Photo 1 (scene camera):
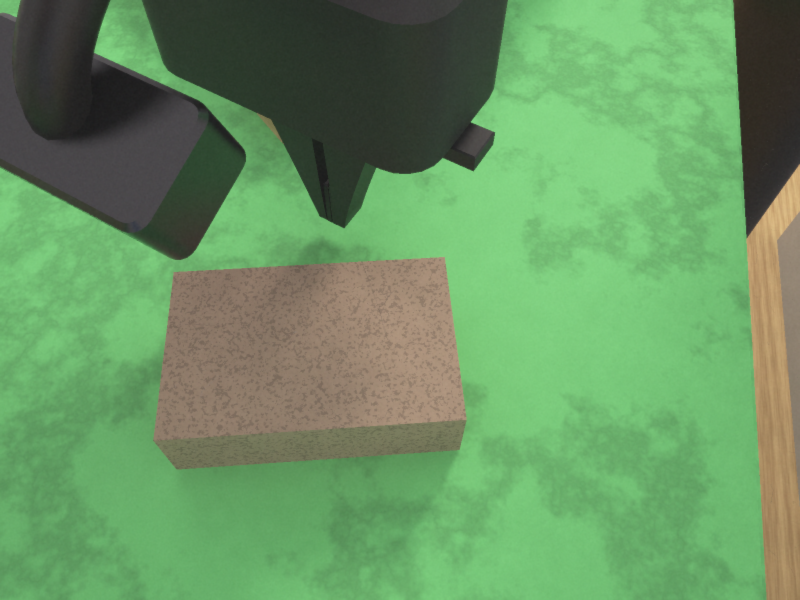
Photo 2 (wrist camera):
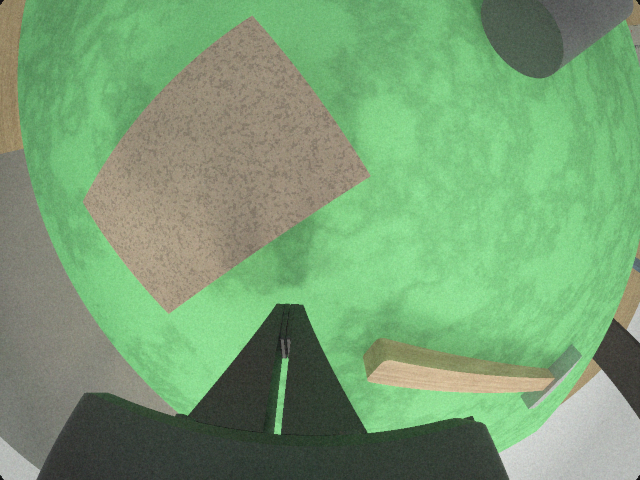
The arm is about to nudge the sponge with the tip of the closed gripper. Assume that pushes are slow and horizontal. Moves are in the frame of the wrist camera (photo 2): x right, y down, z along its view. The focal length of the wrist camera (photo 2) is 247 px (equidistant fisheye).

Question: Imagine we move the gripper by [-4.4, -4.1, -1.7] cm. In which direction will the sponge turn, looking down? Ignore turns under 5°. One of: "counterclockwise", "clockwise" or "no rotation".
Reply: clockwise
